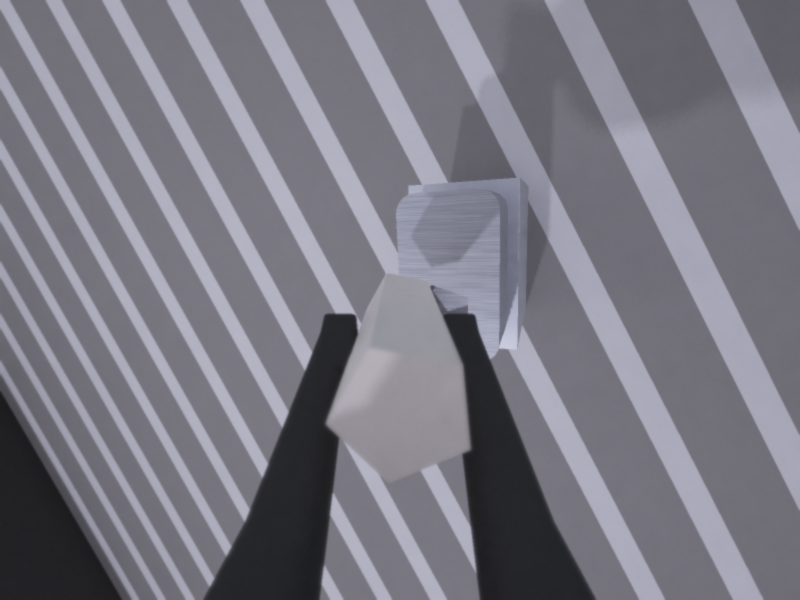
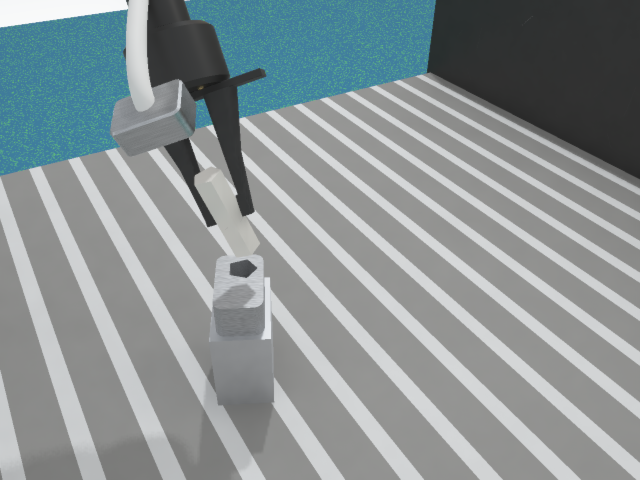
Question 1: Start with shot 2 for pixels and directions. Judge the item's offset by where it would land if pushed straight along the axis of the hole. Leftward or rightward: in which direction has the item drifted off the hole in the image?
Rightward
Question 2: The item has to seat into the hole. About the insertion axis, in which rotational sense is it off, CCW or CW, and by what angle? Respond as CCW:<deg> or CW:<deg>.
CCW:4
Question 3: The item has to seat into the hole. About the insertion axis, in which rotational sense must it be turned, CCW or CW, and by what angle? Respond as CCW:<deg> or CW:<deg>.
CW:4
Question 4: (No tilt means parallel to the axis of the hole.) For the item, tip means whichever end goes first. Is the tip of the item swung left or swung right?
It's swung right.
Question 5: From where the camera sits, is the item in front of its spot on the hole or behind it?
in front
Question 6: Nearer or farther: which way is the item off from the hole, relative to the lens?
Nearer
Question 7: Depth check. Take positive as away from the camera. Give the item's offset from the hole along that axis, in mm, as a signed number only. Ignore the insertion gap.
-13.0
